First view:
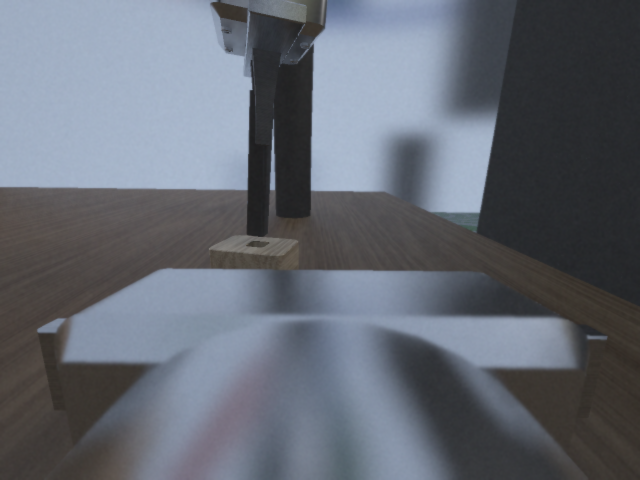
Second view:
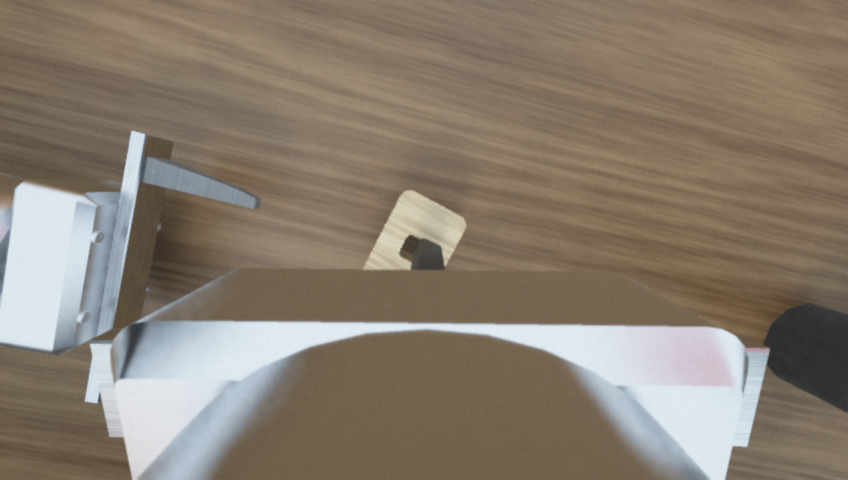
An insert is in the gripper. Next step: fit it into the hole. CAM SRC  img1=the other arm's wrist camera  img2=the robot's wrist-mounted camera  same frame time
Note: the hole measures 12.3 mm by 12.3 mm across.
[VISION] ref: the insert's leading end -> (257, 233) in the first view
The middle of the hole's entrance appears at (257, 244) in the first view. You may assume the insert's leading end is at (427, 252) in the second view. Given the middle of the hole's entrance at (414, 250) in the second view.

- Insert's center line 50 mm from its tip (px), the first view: (260, 154)
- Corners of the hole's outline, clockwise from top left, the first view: (244, 245), (253, 240), (270, 242), (262, 247)
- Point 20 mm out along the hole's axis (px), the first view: (256, 213)
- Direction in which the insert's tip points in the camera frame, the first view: [-0.10, 0.94, 0.32]
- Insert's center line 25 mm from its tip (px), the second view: (427, 267)
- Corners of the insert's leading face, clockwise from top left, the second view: (421, 236), (443, 246), (433, 268), (411, 258)
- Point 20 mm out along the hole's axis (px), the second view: (415, 257)
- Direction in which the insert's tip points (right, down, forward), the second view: [0.01, -0.21, 0.98]
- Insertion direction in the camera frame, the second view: [-0.05, -0.14, 0.99]
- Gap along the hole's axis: 5.3 mm
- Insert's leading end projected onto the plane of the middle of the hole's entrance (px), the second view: (426, 250)
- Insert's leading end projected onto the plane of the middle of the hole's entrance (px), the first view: (257, 241)

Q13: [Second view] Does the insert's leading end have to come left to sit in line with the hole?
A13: Yes

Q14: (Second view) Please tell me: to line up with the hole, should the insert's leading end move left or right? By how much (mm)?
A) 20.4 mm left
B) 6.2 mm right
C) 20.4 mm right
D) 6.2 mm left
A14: D

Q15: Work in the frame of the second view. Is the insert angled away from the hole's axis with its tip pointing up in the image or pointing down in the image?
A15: Up

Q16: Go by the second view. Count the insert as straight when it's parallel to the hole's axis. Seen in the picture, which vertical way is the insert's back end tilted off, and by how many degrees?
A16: Down, 4°

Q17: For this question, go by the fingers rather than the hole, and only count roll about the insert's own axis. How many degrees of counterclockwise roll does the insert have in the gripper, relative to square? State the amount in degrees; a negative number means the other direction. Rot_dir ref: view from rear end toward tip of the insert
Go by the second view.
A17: -24

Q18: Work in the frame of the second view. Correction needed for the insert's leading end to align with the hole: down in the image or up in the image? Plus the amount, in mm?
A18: Up, 0.4 mm

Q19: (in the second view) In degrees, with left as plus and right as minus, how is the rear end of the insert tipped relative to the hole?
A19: +4°

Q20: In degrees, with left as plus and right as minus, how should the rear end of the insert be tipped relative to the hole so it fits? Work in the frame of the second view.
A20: -4°
